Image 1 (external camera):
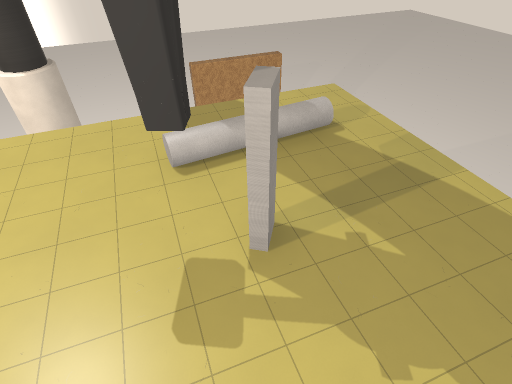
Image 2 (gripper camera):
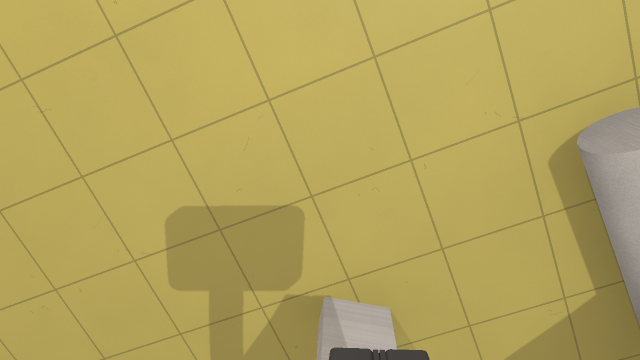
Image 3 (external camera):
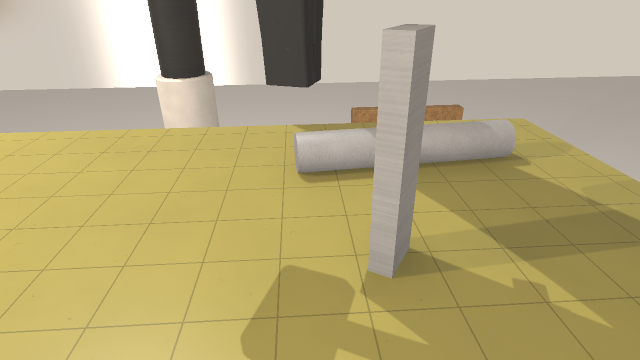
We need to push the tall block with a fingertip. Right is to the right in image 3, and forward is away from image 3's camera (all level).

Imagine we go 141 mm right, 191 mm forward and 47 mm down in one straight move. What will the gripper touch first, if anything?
Nothing
